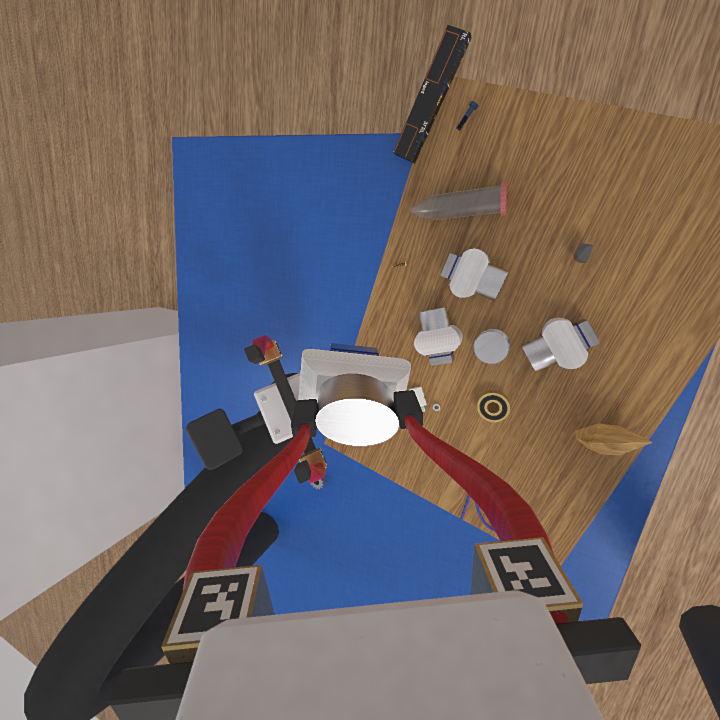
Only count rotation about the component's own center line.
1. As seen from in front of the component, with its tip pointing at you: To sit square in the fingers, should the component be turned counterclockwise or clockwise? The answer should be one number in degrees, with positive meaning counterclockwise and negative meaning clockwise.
-12
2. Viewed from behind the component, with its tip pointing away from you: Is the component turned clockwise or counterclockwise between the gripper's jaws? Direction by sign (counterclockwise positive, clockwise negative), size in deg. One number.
-12
